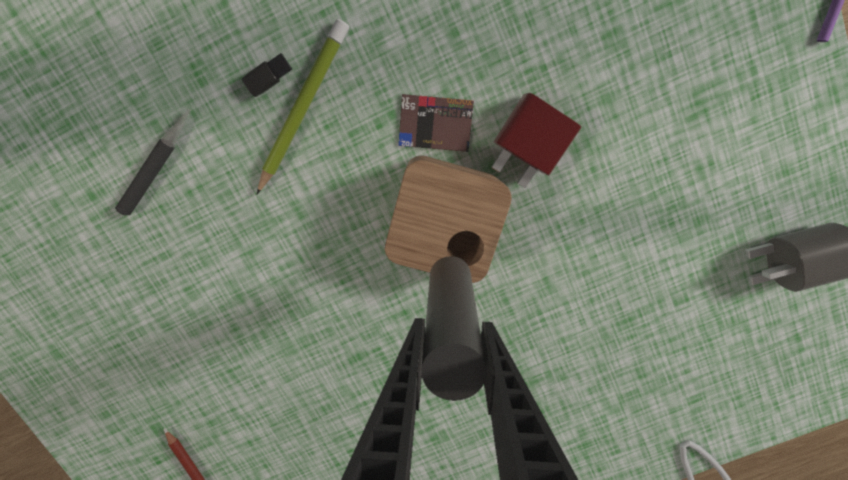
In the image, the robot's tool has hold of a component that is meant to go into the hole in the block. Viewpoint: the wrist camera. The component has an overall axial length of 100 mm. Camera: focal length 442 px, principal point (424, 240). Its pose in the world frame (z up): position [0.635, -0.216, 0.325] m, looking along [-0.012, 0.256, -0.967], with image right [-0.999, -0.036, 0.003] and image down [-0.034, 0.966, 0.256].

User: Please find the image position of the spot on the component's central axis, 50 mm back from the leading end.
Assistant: (451, 313)
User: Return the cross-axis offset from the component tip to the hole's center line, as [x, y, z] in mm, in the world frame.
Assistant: [-12.0, -6.6, 0.0]
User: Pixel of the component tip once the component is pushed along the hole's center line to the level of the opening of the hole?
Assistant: (447, 257)
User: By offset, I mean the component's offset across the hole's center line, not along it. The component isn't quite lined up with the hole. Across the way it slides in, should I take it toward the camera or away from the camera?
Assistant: toward
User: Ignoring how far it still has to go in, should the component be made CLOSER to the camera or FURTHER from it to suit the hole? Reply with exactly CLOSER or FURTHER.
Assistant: CLOSER
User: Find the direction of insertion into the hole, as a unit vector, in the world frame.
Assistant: [0.00, 0.00, -1.00]
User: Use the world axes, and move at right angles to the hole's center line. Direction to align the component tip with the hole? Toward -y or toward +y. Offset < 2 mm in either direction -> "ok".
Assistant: -y
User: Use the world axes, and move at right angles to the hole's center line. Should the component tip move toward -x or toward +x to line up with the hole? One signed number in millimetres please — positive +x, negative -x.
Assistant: -12
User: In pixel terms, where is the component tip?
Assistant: (450, 275)
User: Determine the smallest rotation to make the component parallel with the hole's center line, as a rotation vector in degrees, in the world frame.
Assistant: [1, -3, 0]
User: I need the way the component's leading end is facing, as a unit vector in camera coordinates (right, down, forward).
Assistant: [0.04, -0.28, 0.96]
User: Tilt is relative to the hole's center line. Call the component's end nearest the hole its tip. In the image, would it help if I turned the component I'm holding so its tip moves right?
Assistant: No
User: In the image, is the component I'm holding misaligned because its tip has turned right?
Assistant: Yes
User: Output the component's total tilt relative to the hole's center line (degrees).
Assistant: 3°
